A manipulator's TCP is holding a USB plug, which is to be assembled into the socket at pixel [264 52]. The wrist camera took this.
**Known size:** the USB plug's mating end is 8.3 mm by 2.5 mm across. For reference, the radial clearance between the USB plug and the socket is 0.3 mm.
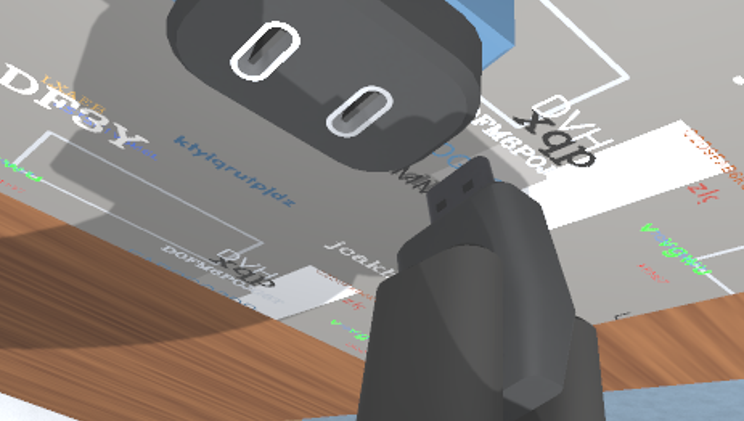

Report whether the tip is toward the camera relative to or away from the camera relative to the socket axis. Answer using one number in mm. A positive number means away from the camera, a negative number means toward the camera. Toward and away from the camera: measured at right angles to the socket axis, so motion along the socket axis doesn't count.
+1.1
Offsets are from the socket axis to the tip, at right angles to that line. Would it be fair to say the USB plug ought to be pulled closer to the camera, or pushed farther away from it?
pulled
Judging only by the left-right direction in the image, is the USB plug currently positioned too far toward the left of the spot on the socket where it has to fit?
No
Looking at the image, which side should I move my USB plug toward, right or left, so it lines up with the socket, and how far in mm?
Left, 23.2 mm
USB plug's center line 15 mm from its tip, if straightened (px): (448, 303)
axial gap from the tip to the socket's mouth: 11.8 mm
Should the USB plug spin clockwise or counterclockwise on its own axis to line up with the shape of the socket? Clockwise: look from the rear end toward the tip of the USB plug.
counterclockwise
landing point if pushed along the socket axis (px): (462, 102)
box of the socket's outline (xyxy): [237, 26, 293, 76]
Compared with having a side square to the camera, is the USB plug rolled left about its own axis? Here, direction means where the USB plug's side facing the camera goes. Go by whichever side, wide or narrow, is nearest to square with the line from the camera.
yes
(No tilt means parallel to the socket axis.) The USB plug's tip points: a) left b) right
a
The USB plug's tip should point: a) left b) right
b
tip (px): (457, 177)
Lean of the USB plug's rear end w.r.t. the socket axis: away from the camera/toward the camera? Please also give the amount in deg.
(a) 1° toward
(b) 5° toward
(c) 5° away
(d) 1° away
b
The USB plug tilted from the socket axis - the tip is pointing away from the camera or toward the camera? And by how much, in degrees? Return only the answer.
5° away
